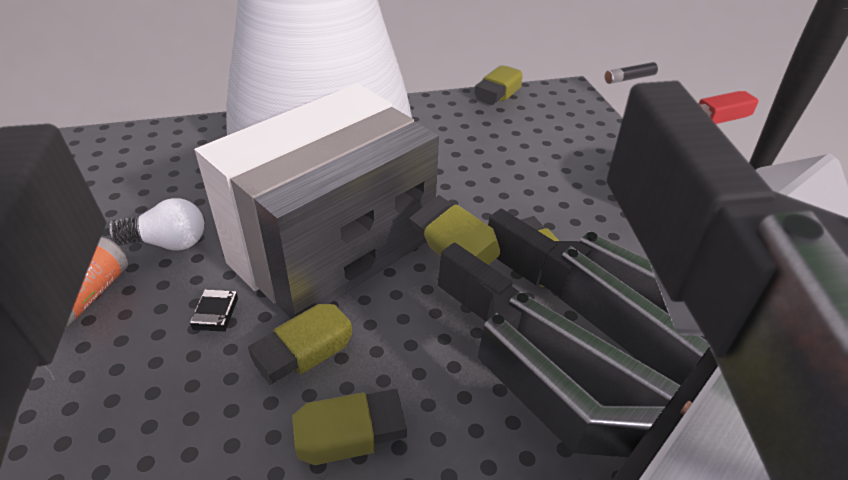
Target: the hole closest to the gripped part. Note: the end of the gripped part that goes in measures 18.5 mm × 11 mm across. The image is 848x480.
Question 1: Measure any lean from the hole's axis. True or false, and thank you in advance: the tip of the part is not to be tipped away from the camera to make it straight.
True
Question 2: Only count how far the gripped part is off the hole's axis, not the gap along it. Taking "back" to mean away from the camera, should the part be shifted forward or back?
forward
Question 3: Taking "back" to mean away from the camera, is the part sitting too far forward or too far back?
too far back
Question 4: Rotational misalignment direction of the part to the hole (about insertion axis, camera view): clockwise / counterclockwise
counterclockwise
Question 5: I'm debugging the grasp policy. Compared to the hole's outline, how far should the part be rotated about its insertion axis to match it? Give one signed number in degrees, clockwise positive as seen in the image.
17°
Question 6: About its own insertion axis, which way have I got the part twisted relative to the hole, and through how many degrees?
Counterclockwise, through 17 degrees.
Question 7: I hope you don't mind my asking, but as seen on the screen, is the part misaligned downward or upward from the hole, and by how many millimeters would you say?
Downward, 1.3 mm
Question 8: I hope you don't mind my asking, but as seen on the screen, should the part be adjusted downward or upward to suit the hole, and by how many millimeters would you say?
Upward, 1.3 mm
